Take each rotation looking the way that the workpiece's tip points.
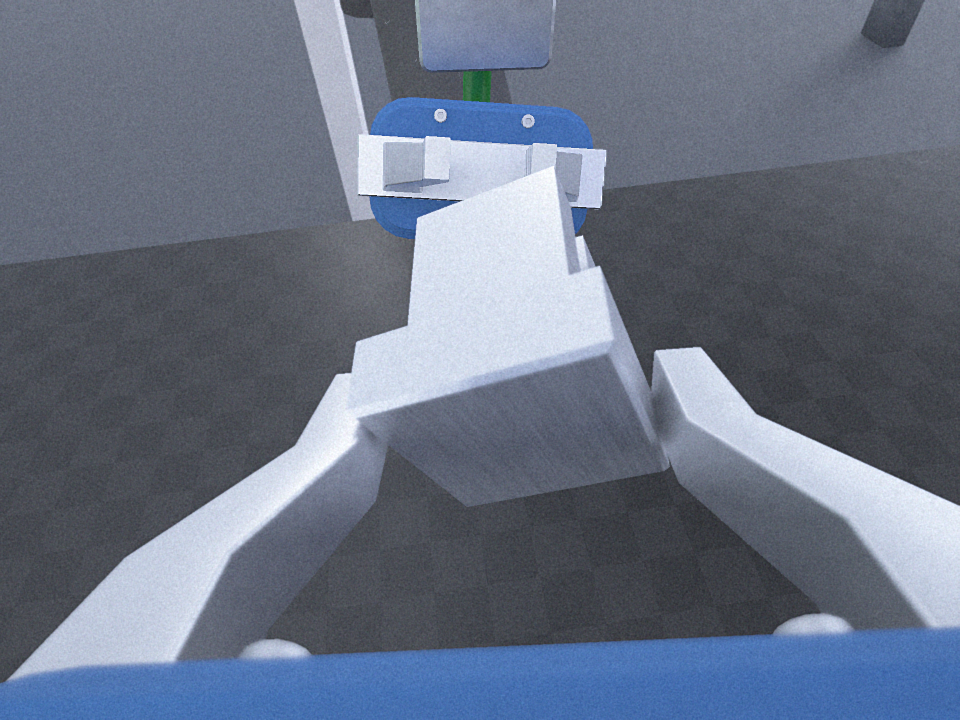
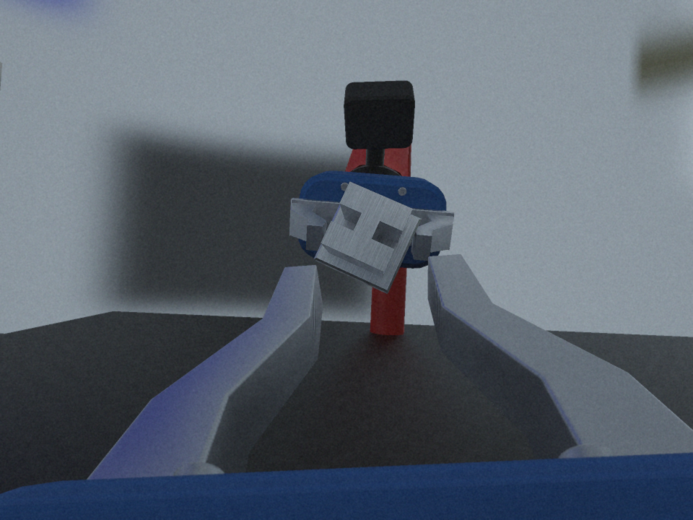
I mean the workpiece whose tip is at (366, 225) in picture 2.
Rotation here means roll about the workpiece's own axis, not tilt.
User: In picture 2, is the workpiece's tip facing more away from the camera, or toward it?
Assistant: toward
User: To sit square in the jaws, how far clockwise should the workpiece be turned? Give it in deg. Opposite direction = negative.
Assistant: 19
